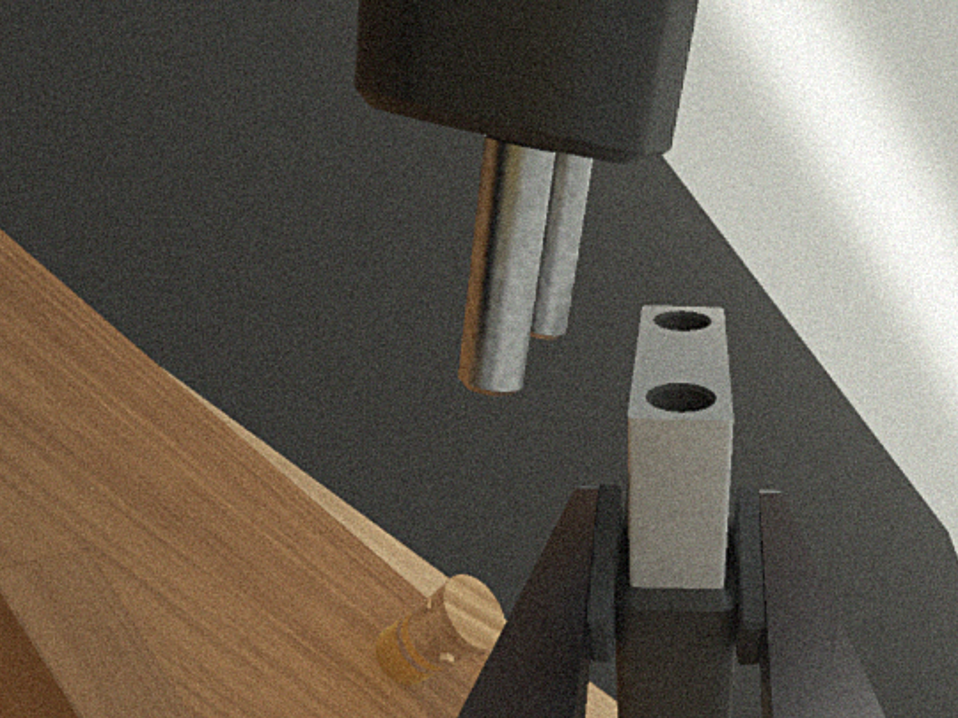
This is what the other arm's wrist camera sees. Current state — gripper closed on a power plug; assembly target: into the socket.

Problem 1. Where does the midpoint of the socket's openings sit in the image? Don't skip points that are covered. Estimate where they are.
[681, 355]

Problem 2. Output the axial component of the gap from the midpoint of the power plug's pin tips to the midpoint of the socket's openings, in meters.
0.0052 m

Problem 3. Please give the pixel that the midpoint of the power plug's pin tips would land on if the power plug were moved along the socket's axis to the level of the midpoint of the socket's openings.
[523, 417]

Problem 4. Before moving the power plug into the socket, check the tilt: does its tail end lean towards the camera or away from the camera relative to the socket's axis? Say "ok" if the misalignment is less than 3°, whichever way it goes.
away

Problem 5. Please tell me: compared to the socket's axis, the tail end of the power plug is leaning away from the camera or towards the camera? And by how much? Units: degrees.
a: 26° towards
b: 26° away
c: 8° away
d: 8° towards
c

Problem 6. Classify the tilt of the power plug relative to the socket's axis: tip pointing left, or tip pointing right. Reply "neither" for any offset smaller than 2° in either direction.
left

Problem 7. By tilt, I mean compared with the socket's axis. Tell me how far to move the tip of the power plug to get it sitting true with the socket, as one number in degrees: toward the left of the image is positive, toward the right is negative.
-11°

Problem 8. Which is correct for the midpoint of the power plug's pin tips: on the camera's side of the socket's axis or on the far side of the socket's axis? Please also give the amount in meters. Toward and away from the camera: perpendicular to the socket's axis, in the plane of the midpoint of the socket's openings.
camera's side, 0.0131 m

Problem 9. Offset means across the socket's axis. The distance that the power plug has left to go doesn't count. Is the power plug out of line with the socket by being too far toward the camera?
Yes

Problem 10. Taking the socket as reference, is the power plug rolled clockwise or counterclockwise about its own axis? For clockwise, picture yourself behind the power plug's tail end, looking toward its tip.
clockwise

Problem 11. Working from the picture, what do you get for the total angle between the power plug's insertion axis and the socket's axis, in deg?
14°
